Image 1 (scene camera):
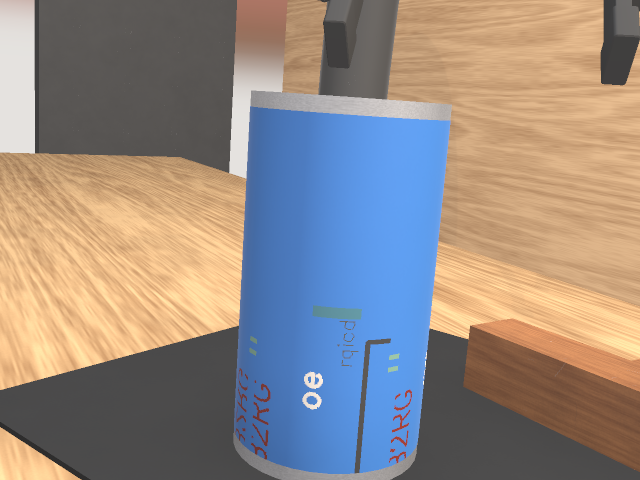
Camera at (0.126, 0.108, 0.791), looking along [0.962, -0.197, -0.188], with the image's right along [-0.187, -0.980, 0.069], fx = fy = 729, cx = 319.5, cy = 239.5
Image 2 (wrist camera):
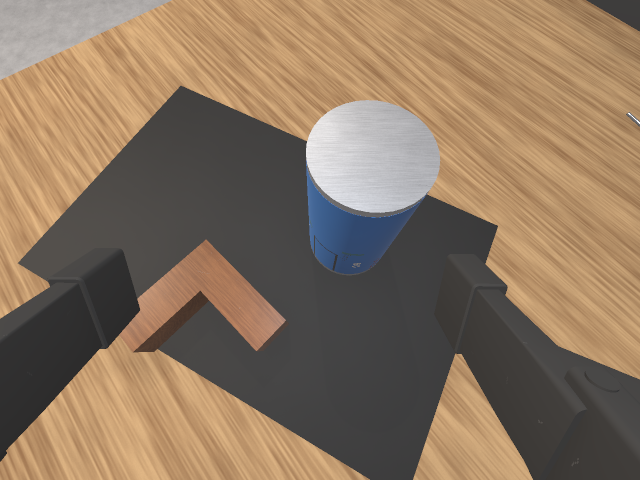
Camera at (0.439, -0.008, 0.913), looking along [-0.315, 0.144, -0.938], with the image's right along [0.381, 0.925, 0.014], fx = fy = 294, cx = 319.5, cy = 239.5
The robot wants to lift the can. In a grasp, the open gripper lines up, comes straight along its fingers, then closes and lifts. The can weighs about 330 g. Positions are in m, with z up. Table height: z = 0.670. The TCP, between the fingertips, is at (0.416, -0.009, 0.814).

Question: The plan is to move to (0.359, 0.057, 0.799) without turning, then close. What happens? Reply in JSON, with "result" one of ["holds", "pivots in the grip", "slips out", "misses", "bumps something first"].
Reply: {"result": "holds"}
